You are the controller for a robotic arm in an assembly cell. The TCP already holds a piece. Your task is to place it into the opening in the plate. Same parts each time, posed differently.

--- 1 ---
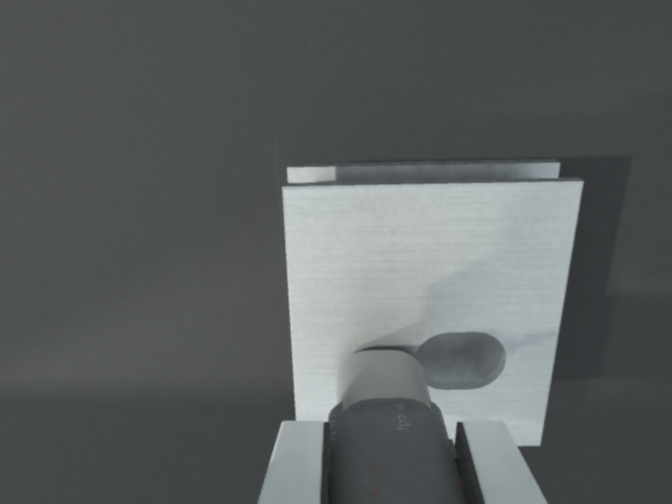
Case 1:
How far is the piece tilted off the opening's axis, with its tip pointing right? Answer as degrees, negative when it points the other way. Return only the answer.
-1
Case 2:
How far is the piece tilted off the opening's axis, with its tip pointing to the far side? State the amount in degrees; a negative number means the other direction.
0
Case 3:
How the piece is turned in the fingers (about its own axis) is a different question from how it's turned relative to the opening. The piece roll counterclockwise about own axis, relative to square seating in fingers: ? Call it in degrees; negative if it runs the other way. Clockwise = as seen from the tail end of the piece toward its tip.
0
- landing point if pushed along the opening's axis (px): (378, 372)
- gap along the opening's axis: 1.3 mm

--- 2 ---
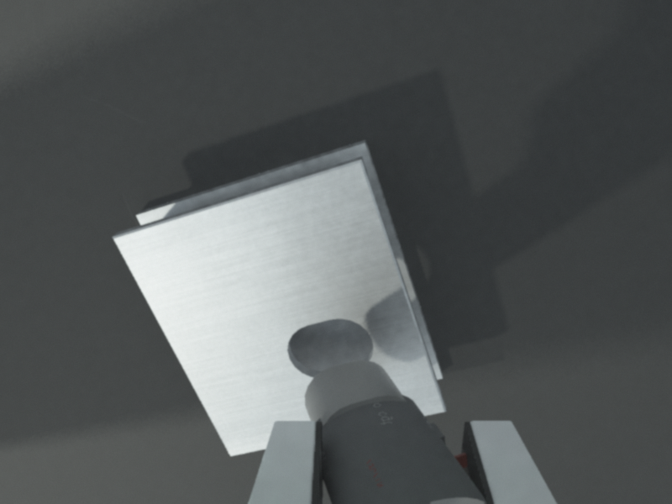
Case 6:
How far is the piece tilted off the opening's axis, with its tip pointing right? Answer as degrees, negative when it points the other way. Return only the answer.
-18
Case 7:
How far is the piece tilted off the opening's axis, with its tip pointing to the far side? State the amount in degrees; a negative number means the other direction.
12
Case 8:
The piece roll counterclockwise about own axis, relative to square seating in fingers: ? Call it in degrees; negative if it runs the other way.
9
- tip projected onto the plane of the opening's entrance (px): (350, 365)
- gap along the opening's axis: 9.1 mm

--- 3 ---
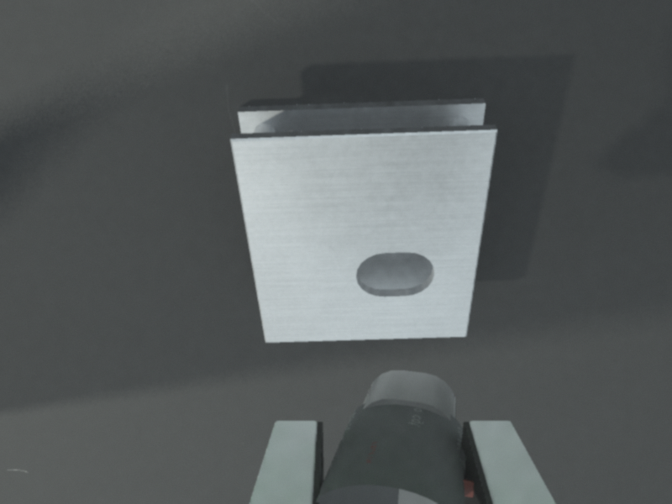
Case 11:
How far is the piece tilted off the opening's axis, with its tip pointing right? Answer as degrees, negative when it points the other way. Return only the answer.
8
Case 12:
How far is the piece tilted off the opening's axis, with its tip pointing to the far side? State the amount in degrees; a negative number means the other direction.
31
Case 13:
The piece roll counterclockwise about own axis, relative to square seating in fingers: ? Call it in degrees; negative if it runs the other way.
-3
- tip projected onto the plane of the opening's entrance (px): (398, 294)
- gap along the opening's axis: 33.5 mm

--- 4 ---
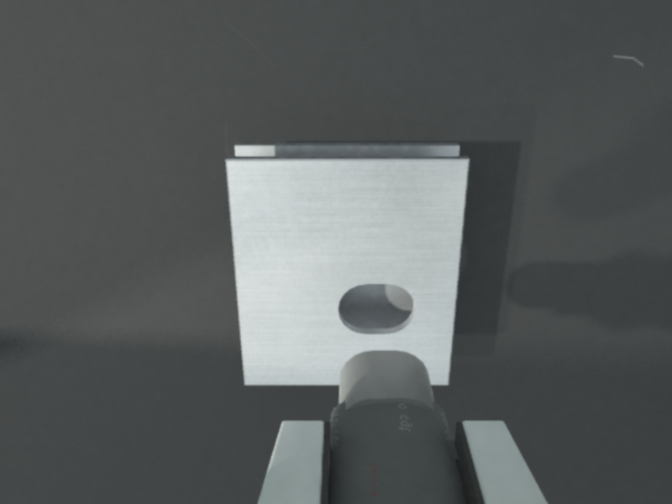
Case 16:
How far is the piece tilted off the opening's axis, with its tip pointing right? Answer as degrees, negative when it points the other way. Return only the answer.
0
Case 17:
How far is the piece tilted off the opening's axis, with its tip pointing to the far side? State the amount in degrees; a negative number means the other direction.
0
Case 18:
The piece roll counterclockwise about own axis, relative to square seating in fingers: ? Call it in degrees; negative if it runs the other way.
0
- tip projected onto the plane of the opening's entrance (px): (376, 309)
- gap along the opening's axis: 28.5 mm

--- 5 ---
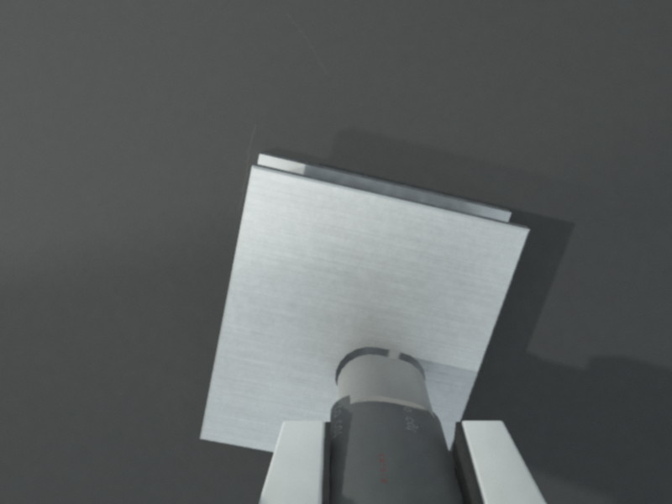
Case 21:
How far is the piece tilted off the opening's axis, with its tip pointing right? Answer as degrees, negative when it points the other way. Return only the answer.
0
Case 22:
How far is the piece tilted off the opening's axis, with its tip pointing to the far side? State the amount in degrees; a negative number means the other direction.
0
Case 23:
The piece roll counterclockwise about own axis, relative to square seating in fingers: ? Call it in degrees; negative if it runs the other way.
-14
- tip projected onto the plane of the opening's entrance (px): (380, 379)
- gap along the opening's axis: 1.7 mm

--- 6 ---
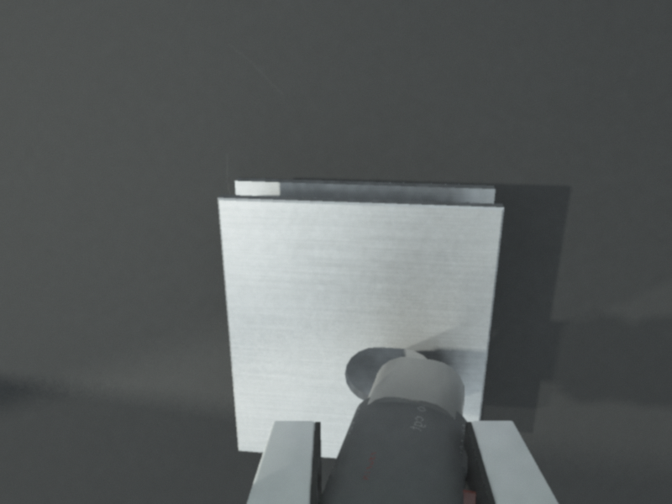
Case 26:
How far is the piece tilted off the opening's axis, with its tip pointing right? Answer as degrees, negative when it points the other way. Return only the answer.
8
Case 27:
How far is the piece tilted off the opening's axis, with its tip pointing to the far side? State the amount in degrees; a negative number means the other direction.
3
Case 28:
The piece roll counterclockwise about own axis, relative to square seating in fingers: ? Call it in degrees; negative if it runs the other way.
-1
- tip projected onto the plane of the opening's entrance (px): (419, 377)
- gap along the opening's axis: 3.1 mm

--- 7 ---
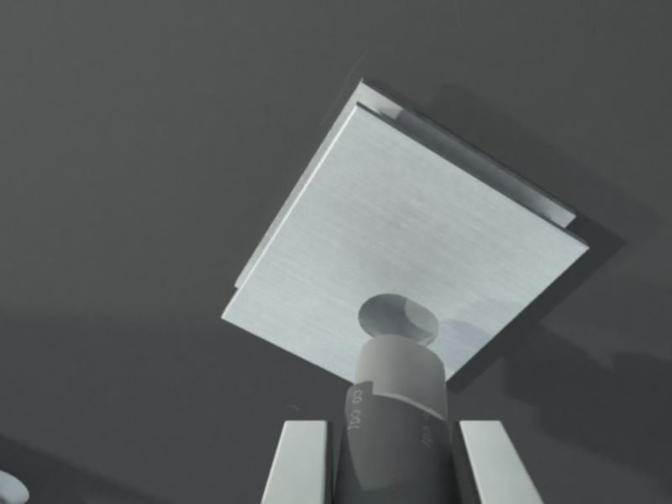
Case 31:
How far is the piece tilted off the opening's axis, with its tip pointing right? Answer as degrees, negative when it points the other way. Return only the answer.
0
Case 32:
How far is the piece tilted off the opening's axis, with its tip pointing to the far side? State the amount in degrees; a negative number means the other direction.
0
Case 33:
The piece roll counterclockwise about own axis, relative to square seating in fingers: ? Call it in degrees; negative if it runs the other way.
-29
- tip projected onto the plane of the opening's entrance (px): (402, 314)
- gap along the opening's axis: 15.4 mm

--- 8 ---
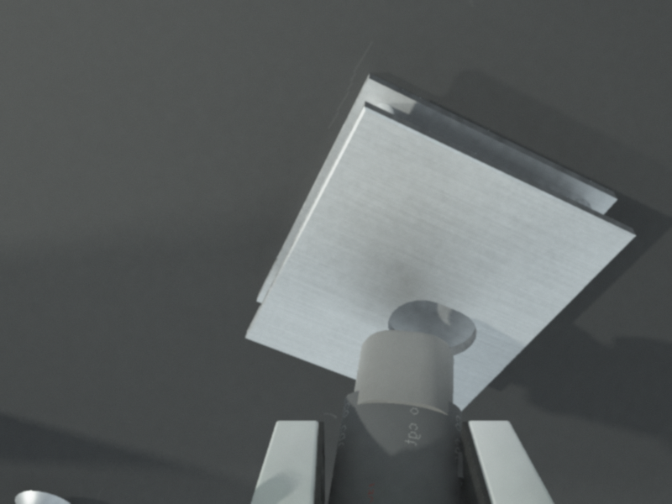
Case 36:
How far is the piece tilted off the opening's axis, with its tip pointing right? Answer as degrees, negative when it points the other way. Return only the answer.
4
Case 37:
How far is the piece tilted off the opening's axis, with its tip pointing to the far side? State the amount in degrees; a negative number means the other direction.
-7
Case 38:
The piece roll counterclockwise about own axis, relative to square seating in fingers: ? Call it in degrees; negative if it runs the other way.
2
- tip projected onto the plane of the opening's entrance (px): (407, 320)
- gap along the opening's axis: 9.0 mm
